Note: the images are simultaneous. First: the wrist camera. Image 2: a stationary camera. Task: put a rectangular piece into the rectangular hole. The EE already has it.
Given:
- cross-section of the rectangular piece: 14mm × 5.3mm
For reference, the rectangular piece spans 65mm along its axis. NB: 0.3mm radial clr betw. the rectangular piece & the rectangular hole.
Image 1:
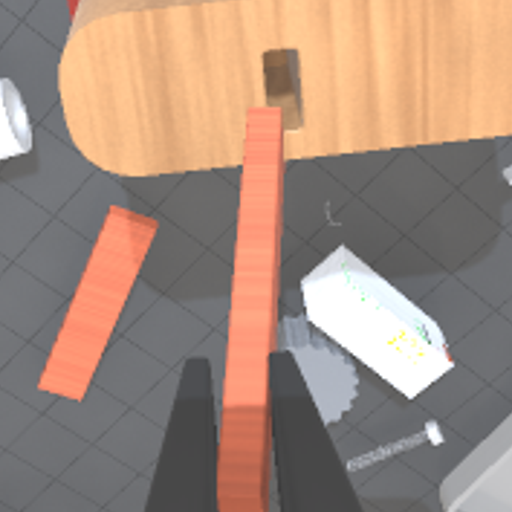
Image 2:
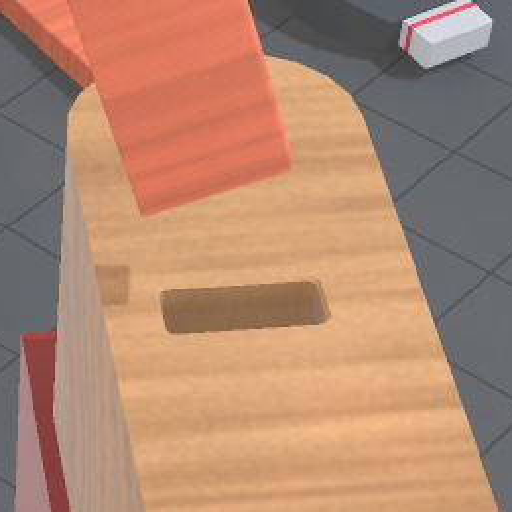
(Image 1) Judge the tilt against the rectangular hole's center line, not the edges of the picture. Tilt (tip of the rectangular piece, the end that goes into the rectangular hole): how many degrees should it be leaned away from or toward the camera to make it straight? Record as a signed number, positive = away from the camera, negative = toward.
18°
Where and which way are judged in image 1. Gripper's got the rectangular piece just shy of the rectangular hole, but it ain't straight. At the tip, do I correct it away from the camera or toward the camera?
Away
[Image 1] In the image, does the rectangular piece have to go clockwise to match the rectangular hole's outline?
No.
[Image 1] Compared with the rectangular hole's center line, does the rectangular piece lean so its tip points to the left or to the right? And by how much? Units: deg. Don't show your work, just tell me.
10 deg right
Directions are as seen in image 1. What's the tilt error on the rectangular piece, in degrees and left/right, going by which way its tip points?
10° right
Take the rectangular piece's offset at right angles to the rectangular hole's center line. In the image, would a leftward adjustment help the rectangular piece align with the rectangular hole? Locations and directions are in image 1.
No
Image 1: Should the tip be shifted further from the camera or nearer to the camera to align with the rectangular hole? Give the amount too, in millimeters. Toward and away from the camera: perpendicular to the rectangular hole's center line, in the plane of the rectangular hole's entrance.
3 mm nearer
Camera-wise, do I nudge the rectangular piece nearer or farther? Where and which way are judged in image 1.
nearer
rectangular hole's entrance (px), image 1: (283, 92)
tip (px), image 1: (266, 139)
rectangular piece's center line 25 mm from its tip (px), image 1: (258, 260)
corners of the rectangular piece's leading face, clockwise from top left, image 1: (247, 106), (281, 106), (284, 170), (252, 170)
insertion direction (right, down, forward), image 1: [-0.02, -0.51, 0.86]
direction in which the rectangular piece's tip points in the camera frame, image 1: [0.08, -0.76, 0.65]
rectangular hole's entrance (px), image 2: (242, 304)
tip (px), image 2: (214, 177)
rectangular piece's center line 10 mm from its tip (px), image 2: (184, 83)
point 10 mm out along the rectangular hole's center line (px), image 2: (253, 219)
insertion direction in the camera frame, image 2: [0.03, 0.67, 0.75]
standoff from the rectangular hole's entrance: 12 mm
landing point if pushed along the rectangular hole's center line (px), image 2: (203, 277)
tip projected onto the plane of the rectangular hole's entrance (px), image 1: (261, 110)
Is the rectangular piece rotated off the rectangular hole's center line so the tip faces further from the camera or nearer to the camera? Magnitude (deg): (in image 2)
3 deg nearer
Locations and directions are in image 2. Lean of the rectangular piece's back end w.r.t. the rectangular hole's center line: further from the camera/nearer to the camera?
further
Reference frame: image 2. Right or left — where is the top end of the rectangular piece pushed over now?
It is pushed over to the left.
